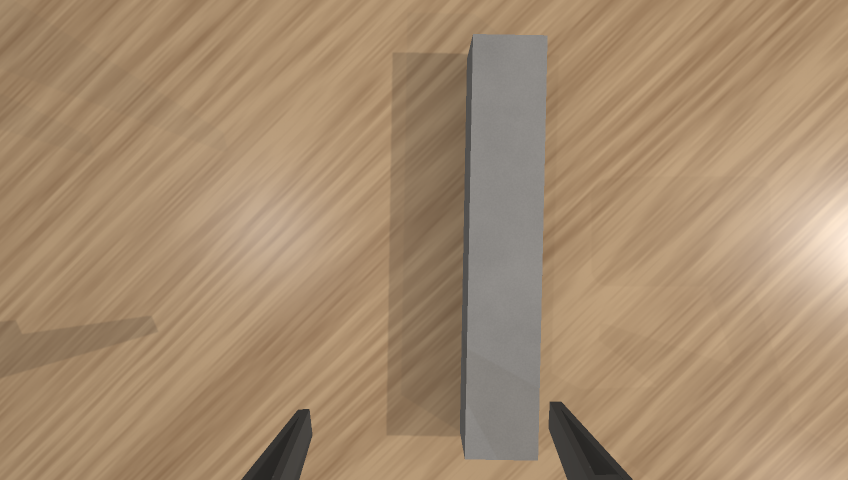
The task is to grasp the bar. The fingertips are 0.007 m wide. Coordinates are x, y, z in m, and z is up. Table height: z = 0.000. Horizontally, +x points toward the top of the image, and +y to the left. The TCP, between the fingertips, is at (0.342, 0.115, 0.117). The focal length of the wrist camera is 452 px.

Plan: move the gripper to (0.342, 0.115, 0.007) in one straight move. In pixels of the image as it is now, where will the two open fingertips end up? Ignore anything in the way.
(367, 327) and (486, 323)

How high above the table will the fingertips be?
0.007 m

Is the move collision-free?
No
